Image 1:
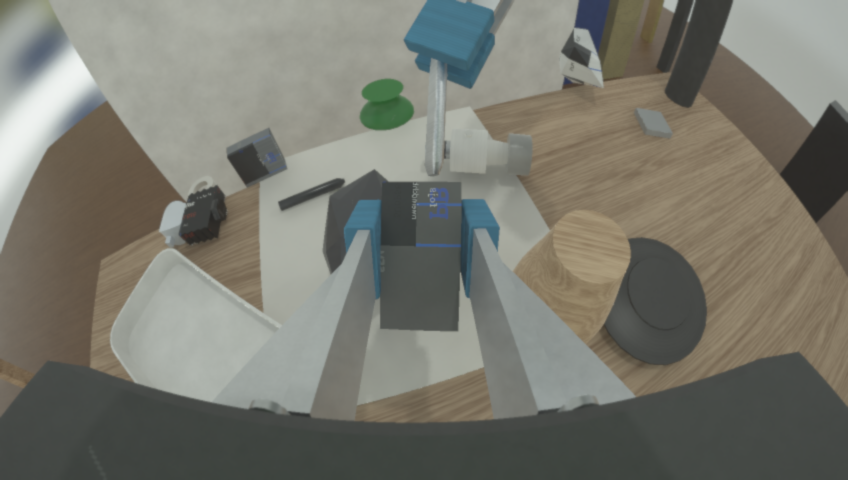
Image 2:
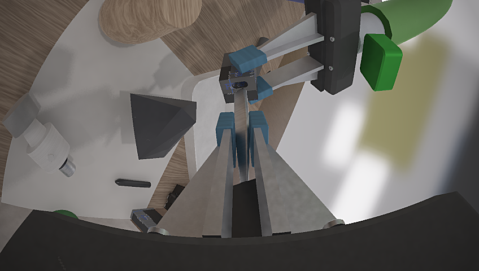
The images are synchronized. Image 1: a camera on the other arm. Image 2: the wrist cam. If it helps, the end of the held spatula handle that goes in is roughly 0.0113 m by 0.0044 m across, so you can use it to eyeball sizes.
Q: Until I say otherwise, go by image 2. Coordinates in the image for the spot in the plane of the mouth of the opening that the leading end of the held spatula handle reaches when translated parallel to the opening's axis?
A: (240, 87)
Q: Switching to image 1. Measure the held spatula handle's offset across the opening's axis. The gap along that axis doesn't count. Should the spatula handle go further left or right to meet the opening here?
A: right
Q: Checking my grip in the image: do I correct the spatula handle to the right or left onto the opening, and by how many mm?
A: Right, 2.3 mm
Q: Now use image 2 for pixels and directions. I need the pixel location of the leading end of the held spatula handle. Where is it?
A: (240, 90)
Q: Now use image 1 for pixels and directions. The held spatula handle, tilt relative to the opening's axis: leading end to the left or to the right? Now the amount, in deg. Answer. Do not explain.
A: 2° left
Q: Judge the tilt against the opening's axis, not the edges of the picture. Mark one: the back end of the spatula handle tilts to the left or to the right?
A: right
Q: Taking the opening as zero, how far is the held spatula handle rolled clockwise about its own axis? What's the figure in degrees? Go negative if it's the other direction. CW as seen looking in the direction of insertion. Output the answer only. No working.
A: -23
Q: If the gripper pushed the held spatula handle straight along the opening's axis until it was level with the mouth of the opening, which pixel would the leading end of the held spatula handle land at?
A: (433, 187)
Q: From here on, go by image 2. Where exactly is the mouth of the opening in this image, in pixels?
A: (240, 85)
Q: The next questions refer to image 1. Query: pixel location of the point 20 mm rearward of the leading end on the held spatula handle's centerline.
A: (435, 122)
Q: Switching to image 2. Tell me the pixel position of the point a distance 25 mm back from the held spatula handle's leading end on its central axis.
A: (241, 111)
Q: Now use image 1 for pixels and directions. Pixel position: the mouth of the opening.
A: (439, 187)
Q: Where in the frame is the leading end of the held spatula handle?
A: (433, 175)
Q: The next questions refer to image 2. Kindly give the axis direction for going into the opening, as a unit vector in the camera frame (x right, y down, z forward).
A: [0.03, -0.78, 0.62]
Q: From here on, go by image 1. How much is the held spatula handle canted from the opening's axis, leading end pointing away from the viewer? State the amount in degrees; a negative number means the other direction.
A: 4
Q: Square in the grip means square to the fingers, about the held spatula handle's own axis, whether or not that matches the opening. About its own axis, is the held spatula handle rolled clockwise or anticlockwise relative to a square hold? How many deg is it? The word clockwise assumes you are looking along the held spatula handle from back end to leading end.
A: 31° anticlockwise
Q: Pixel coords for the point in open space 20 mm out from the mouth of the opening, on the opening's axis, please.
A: (440, 134)
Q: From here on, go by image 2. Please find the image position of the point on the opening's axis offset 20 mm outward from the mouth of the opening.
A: (239, 101)
